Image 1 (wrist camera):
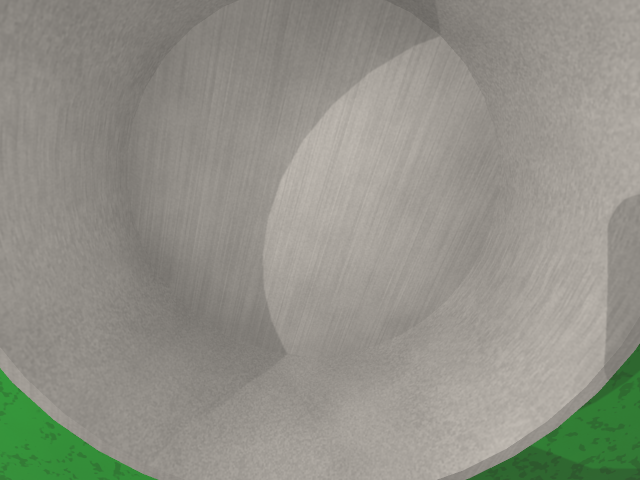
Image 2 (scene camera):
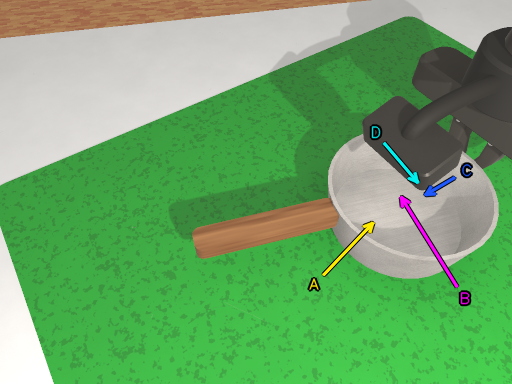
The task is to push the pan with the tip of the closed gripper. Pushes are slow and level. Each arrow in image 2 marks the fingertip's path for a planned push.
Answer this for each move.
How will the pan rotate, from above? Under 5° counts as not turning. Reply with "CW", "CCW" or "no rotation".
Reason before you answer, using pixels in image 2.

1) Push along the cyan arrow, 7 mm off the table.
Center of mass: [392, 209]
Path: [384, 143] to [417, 181]
Looking along the push, its line passes 50 mm left of the center of mass.
Pushing on the left turns it clockwise.
Answer: CW
